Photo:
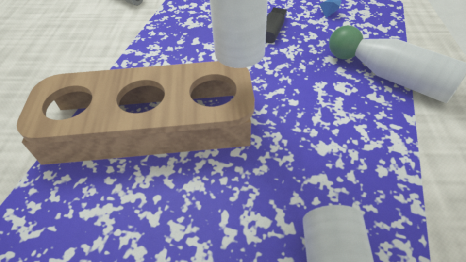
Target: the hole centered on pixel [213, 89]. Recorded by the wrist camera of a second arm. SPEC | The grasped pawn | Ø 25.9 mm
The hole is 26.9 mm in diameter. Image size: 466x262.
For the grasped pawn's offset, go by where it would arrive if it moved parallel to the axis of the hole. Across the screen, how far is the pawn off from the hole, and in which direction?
15.6 mm to the right
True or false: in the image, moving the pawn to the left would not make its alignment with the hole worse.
True
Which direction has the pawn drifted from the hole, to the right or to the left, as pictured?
It has drifted to the right.
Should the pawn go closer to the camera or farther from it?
Closer
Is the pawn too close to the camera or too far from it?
Too far
